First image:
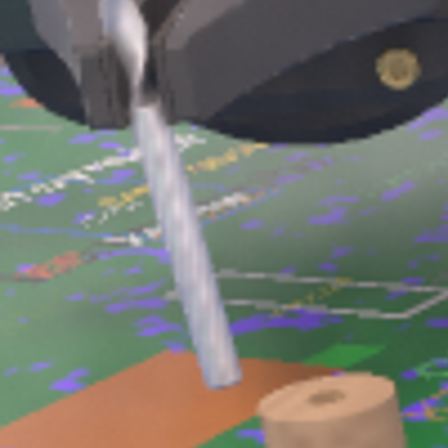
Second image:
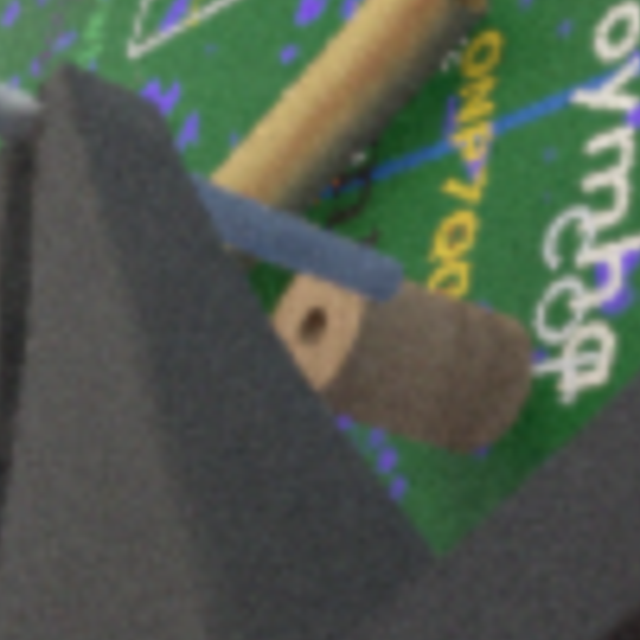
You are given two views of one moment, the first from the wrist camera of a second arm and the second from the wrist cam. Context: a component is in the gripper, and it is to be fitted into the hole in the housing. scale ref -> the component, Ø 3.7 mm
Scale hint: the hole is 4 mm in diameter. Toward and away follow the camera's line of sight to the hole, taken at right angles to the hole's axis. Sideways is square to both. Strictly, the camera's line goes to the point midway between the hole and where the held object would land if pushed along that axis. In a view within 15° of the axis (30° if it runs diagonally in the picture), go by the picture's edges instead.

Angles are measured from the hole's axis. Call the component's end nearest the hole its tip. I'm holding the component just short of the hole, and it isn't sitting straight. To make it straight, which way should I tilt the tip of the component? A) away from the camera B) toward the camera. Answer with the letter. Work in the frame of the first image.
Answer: A
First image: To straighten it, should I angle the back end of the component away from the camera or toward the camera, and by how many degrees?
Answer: Toward the camera, 5 degrees
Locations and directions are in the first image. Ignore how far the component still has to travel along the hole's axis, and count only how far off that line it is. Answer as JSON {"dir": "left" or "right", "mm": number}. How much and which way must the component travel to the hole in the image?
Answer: {"dir": "right", "mm": 9.3}
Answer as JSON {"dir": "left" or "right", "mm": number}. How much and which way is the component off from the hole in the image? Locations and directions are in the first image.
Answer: {"dir": "left", "mm": 9.3}
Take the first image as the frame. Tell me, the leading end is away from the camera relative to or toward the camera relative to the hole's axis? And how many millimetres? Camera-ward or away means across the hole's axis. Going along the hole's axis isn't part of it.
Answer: away, 6.4 mm
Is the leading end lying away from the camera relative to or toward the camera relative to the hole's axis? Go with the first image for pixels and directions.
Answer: away
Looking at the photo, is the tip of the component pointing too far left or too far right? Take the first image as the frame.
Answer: It's pointing too far right.
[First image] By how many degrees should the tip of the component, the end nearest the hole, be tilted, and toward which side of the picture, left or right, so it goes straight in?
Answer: 3° to the left
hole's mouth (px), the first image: [326, 397]
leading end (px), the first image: [225, 384]
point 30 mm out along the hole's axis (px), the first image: [263, 86]
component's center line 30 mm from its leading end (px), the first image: [137, 76]
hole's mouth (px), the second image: [311, 327]
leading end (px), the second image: [388, 282]
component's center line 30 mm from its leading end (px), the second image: [71, 145]
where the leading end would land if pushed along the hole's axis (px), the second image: [399, 286]
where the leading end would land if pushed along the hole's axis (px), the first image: [227, 394]
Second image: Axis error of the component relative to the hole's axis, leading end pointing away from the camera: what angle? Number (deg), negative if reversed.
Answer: 6
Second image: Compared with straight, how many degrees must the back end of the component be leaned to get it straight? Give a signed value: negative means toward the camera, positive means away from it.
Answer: +6°
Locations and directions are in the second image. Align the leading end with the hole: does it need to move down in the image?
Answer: yes
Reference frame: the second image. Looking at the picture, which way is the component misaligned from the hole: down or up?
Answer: Up
